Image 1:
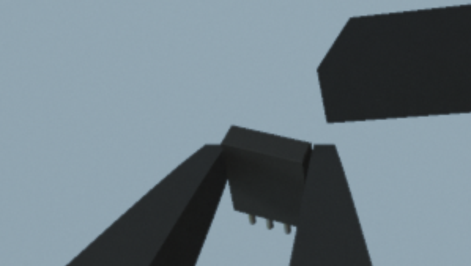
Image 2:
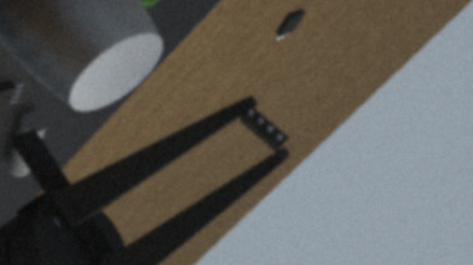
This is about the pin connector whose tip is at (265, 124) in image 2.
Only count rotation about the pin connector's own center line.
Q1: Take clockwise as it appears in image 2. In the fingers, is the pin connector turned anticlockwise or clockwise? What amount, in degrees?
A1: anticlockwise, 17°

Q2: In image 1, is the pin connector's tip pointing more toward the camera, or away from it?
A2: away

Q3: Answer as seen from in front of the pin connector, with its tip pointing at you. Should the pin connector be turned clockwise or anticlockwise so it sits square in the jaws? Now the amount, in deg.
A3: clockwise, 17°

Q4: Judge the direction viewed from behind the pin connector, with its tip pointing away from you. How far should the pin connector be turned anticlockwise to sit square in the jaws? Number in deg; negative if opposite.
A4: +17
